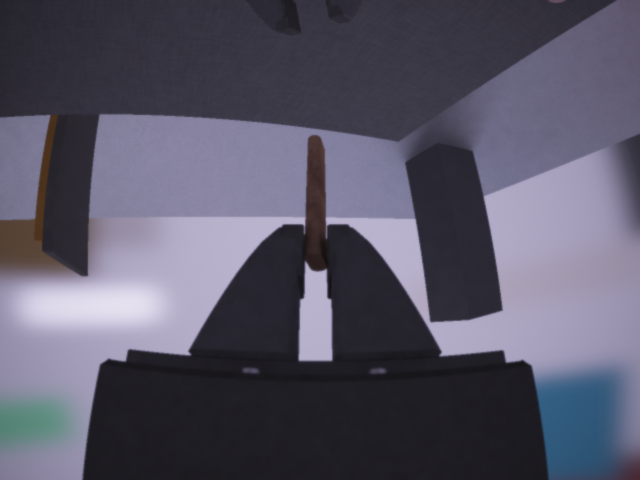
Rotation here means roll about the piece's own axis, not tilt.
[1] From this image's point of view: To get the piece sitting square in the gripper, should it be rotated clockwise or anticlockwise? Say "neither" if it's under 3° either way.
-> clockwise

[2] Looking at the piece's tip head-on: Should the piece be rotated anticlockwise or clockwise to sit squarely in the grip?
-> anticlockwise
